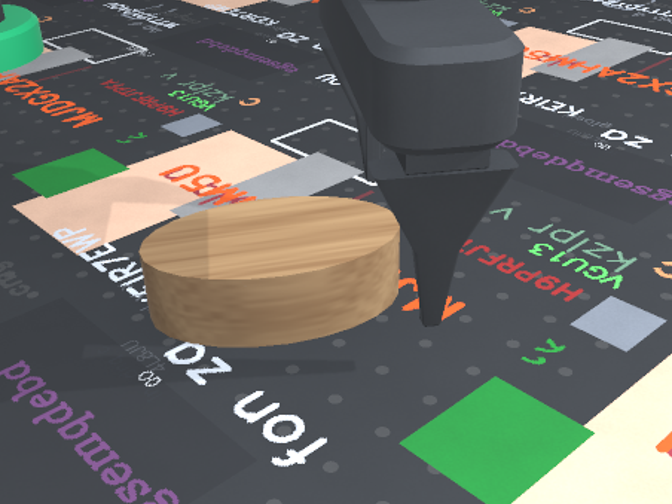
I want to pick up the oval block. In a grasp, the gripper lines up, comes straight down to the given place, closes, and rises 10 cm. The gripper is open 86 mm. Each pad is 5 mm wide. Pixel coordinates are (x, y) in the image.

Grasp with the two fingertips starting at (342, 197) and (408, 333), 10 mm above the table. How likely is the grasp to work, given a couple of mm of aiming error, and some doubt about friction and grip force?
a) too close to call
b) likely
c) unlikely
a
